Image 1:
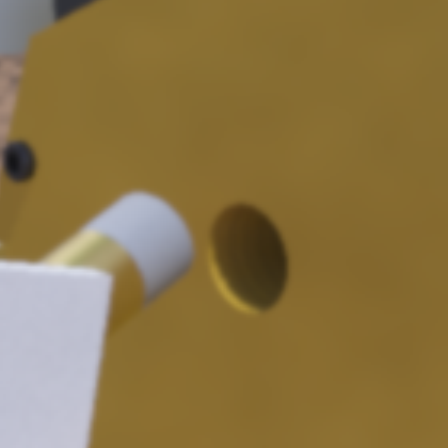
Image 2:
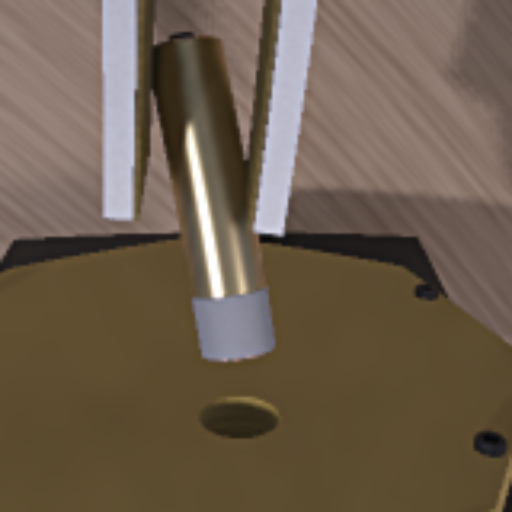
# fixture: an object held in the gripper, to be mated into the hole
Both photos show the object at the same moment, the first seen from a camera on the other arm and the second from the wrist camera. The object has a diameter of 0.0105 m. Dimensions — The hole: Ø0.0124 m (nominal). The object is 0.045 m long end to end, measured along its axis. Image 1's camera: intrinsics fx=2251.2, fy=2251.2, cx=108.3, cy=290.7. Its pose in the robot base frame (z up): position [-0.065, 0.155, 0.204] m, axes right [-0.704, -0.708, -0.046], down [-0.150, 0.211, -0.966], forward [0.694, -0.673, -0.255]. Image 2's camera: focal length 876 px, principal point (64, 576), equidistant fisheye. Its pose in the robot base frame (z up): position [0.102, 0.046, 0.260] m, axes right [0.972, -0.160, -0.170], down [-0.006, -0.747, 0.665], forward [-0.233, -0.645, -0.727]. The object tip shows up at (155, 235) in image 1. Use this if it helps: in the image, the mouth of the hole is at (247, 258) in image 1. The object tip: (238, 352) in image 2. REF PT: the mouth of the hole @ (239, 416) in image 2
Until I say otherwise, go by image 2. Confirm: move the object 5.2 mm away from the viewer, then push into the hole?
No. Swing the object's tail end 8° to the right and 16° toward the viewer, pivoting on its tip. Then make that move, and guide it straight in.
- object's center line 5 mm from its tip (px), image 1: (127, 257)
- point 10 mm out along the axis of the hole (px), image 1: (182, 276)
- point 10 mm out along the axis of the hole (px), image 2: (239, 359)
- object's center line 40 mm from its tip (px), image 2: (188, 71)
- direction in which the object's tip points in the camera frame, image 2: [0.20, 0.90, 0.40]
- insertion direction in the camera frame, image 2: [0.11, 0.75, 0.66]
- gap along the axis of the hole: 13.8 mm
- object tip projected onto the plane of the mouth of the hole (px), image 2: (239, 435)
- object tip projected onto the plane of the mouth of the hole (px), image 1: (245, 212)
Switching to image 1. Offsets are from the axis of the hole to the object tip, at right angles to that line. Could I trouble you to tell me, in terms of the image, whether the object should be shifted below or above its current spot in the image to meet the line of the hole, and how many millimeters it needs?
Below, 5.0 mm
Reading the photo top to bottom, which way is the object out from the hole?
Toward the top
